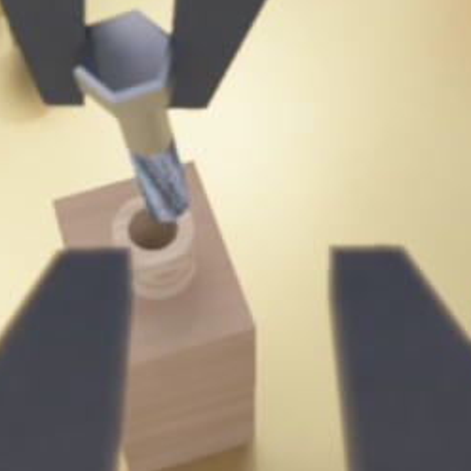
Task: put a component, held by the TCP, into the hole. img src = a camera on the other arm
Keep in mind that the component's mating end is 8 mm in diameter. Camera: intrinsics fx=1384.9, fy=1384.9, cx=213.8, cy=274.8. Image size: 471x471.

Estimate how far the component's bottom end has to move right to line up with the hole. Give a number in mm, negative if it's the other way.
-3.1

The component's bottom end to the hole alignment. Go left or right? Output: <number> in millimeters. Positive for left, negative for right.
3.1

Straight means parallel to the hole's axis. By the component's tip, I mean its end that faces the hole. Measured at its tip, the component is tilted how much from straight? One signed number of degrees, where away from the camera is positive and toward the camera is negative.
+8°

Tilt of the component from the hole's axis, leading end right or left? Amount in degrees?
Right, 4°

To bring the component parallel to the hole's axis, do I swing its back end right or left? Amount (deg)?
Right, 4°

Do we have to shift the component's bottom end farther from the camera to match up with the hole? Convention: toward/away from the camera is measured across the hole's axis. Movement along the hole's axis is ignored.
Yes

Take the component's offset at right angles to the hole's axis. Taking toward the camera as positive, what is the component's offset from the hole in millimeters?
1.4 mm

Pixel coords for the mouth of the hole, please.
[152, 228]

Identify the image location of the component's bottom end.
[167, 201]

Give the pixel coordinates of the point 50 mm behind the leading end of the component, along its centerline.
[129, 71]

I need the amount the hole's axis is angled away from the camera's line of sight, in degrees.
29°

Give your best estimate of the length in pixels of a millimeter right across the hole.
5.6

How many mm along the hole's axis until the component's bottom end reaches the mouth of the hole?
11.6 mm

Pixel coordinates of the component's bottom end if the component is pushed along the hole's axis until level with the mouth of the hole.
[171, 233]

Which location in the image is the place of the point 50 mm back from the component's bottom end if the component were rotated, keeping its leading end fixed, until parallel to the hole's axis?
[149, 23]
